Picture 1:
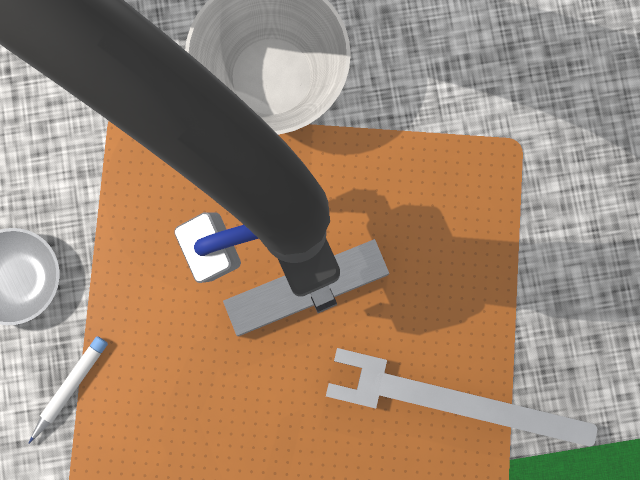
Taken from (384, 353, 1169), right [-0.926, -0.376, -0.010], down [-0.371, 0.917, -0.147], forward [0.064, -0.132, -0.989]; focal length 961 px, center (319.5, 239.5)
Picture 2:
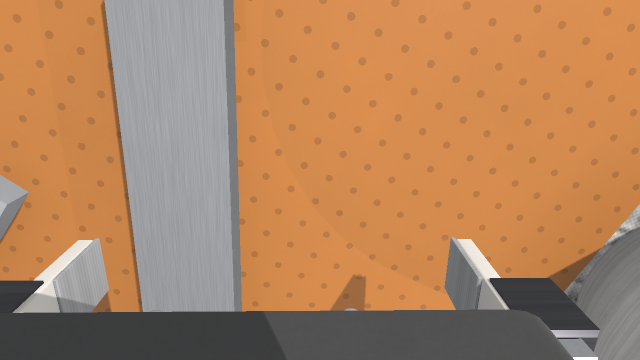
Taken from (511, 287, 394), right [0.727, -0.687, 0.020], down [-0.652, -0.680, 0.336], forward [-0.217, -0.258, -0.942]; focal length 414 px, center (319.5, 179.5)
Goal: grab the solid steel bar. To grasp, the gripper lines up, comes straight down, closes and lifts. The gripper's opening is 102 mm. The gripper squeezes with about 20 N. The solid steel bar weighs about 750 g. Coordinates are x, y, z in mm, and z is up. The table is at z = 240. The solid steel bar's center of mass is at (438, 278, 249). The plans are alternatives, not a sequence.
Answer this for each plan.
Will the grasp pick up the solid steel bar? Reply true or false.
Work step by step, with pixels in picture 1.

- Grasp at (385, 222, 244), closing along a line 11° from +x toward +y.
Open fingertips: (327, 245) and (431, 265)
Their height above the table: 4 mm
Way in: clear.
The fingers overlap it by 13 mm from their tips.
They meet a corner or a slope.
That's too steep for friction to hold.
Answer: false

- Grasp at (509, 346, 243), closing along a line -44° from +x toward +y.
Open fingertips: (191, 278) and (232, 375)
Their height above the table: 3 mm
Way in: clear.
Between the pads: nothing. They close 10 mm to the side of it.
Answer: false

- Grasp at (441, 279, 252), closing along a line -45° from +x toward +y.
Open fingertips: (282, 239) and (323, 337)
Their height above the table: 12 mm
Way in: clear.
The fingers overlap it by 5 mm from their tips.
Width at the pads: 35 mm
Once gripped, the pads press on it head-on.
Weight: about 750 g
Center of mass: (306, 287), 3 mm horizontally from the middle of where it's gripped
The pads can hold that.
Answer: true

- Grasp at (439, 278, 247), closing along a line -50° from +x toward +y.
Open fingertips: (290, 237) and (321, 338)
Their height above the table: 7 mm
Way in: clear.
The fingers overlap it by 10 mm from their tips.
Width at the pads: 36 mm
Once gripped, the pads press on it about 5° from head-on.
Weight: about 750 g
Center of mass: (306, 287), 1 mm horizontally from the middle of where it's gripped
The pads can hold that.
Answer: true

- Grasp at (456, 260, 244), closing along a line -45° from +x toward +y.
Open fingertips: (276, 216) and (316, 312)
Their height above the table: 4 mm
Way in: clear.
The fingers overlap it by 13 mm from their tips.
Width at the pads: 35 mm
Once gripped, the pads press on it head-on.
Weight: about 750 g
Center of mass: (306, 287), 1 mm horizontally from the middle of where it's gripped
The pads can hold that.
Answer: true
